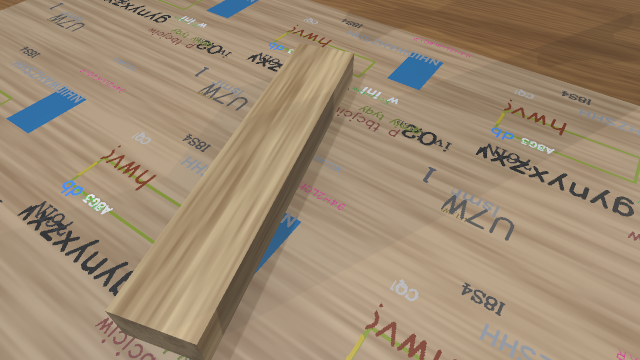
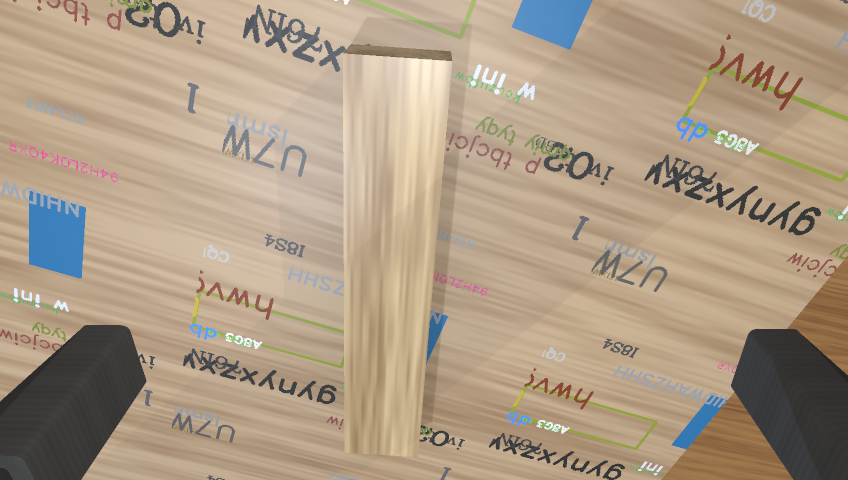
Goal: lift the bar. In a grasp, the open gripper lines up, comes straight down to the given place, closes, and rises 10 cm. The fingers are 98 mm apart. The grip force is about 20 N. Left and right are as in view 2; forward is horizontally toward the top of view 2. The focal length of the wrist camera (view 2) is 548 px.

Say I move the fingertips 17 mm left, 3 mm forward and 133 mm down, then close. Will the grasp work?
No

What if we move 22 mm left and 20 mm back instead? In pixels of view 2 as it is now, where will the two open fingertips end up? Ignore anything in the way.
(47, 436) and (585, 441)

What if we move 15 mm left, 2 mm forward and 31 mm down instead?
(136, 251) and (596, 252)

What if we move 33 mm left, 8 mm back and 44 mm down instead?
(96, 259) and (500, 260)
